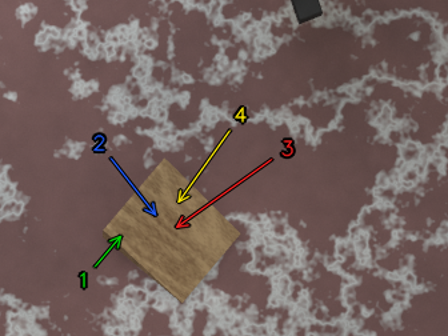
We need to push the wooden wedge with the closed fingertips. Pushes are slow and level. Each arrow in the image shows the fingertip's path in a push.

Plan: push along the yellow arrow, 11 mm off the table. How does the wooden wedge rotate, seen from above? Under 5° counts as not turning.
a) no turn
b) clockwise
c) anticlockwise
a

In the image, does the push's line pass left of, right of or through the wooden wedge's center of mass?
Through it

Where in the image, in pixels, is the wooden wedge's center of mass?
(161, 224)

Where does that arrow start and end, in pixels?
From (229, 130) to (178, 201)
